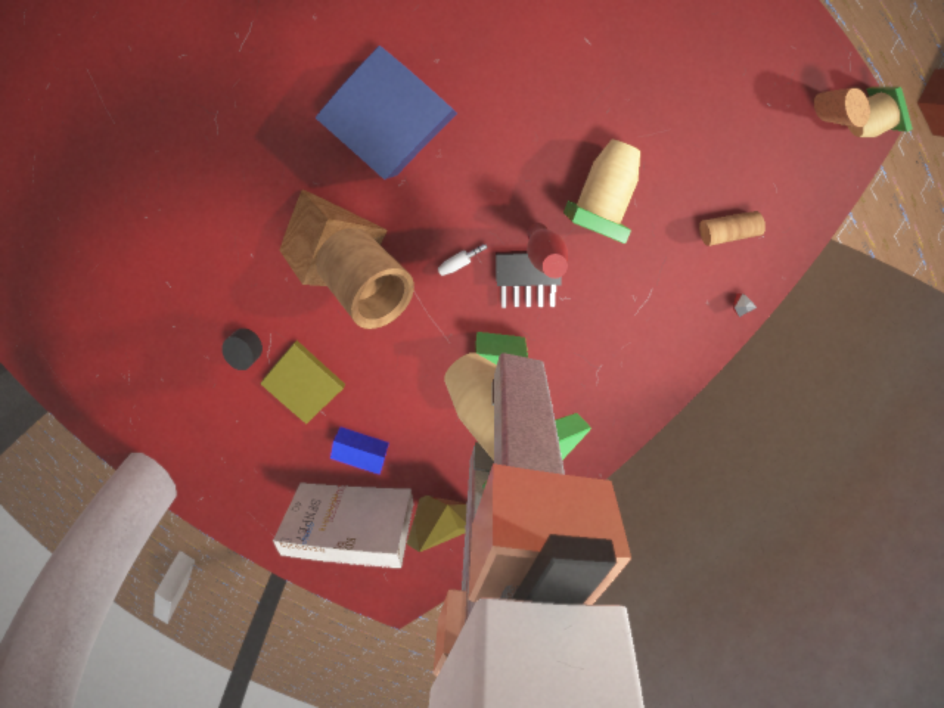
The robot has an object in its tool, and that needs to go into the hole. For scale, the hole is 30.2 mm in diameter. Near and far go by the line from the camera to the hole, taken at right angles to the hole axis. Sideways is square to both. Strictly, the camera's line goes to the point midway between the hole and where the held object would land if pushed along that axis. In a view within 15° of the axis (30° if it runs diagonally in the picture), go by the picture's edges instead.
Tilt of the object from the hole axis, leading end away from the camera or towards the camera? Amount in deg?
0°
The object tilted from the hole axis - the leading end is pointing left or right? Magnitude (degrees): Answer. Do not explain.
2° right
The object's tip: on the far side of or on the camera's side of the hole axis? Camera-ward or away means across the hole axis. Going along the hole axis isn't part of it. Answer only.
camera's side
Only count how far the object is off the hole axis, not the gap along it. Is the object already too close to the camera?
Yes
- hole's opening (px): [383, 299]
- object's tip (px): [462, 369]
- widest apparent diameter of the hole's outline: 54 px
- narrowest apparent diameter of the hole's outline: 35 px
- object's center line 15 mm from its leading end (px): [483, 393]
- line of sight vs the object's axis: 63°
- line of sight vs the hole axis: 49°
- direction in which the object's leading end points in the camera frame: [-0.59, -0.66, 0.46]
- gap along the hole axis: 0.0755 m
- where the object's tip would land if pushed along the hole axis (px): [373, 274]
